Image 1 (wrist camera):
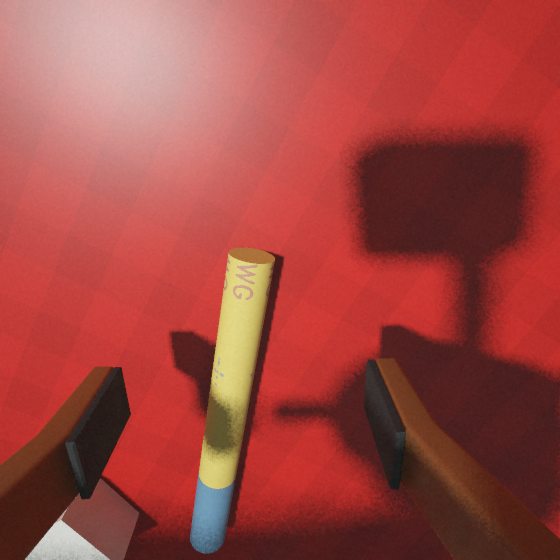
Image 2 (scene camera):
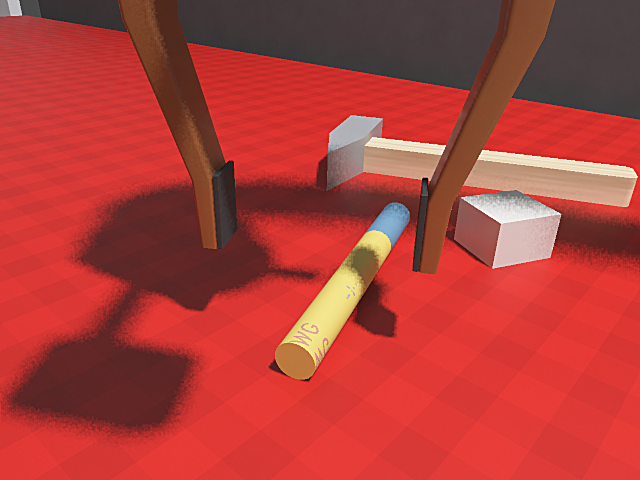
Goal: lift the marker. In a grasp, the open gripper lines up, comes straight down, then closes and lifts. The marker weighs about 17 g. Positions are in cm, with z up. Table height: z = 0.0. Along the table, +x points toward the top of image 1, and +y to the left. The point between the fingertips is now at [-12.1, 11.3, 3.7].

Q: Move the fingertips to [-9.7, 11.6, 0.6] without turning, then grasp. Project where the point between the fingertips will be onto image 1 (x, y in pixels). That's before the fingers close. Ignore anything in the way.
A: [240, 276]

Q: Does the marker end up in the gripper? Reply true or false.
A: true

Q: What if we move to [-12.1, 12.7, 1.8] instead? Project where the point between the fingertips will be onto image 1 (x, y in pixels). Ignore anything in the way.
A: [210, 353]

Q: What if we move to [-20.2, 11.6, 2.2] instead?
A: [247, 525]

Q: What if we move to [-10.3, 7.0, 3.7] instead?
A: [394, 332]

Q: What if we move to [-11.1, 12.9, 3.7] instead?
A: [190, 359]

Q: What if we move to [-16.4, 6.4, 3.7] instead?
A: [392, 487]
